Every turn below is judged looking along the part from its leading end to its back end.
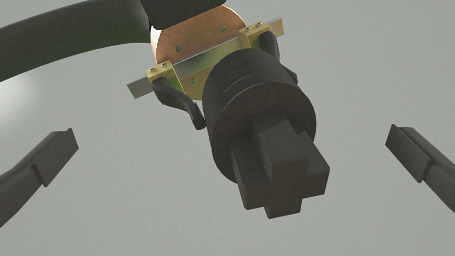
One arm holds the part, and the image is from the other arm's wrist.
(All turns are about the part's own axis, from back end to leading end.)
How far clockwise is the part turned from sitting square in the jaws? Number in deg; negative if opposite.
13
